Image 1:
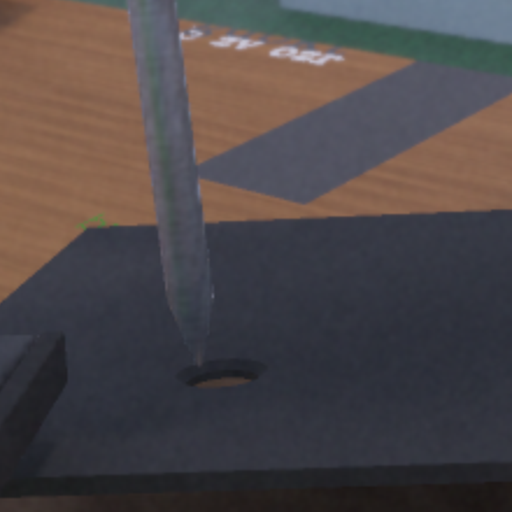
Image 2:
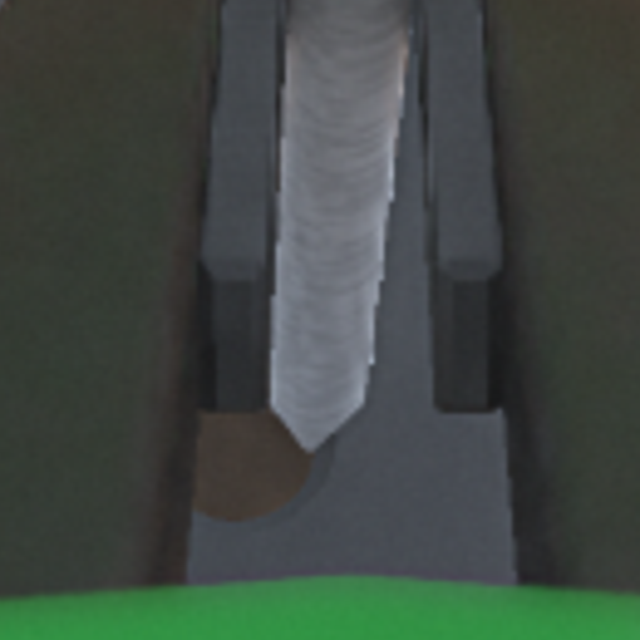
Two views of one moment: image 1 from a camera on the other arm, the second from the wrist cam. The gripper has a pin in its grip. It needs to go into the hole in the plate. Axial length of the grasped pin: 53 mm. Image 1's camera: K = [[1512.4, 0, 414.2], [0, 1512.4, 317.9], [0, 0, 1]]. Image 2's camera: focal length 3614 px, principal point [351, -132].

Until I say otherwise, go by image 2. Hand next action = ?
Tilt the pin's rear end 3° to the left, pivoting on its tip. Shift the pin 3 mm to the left. Then guide it straight in.
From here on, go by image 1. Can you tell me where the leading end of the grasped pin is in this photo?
[199, 365]
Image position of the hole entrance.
[221, 372]
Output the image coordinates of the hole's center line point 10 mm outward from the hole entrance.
[211, 264]
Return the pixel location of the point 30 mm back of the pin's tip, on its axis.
[155, 31]
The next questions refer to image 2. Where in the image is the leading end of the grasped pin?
[309, 443]
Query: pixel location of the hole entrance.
[235, 439]
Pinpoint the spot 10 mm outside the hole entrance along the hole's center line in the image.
[228, 333]
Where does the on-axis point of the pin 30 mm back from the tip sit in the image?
[342, 83]
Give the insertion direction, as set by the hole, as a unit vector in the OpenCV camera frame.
[0.00, 0.54, 0.84]
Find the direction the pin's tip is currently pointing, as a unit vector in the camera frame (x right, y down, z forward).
[-0.05, 0.54, 0.84]
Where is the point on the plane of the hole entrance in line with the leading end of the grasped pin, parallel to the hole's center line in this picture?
[309, 445]
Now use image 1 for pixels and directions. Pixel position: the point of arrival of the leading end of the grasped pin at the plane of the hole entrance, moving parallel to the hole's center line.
[199, 367]
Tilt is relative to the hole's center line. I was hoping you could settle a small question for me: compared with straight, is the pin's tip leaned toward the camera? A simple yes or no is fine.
Yes
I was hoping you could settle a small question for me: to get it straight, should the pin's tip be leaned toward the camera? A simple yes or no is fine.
No
